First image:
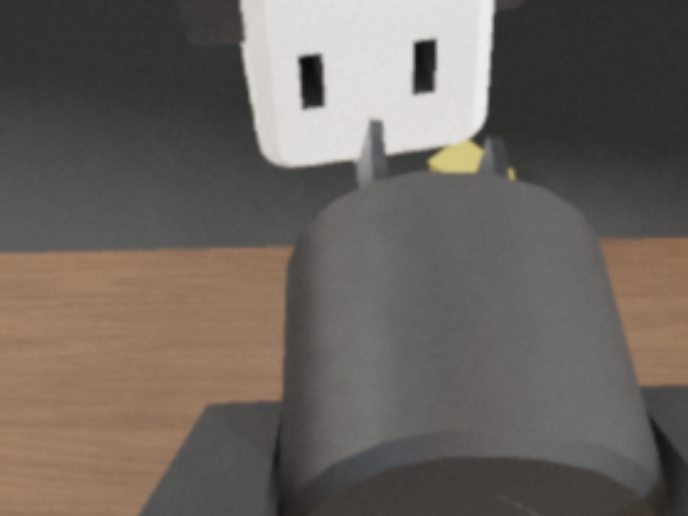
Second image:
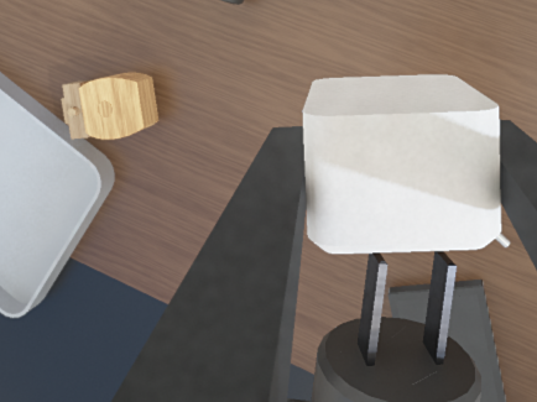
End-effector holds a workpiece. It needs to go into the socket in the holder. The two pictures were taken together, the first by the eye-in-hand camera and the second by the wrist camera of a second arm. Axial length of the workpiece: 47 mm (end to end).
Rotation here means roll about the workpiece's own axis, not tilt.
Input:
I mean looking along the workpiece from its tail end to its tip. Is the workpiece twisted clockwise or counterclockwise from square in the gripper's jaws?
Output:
clockwise
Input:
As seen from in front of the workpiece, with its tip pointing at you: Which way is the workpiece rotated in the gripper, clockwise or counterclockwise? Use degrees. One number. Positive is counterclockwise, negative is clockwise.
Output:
13
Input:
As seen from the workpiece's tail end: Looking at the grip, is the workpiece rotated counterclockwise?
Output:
no
